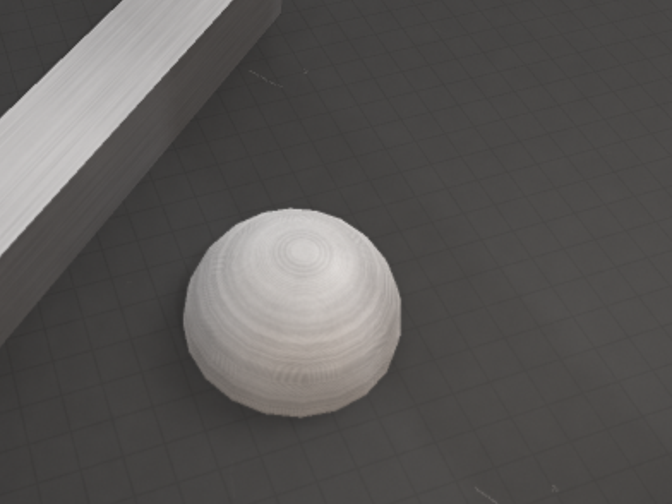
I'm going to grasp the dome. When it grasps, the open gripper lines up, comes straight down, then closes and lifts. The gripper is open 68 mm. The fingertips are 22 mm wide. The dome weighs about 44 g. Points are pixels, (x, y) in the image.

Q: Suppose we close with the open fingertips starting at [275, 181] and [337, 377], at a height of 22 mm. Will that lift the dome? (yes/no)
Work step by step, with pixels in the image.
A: Way in: clear.
The fingers overlap it by 11 mm from their tips.
They meet a corner or a slope.
That's too steep for friction to hold.
Answer: no
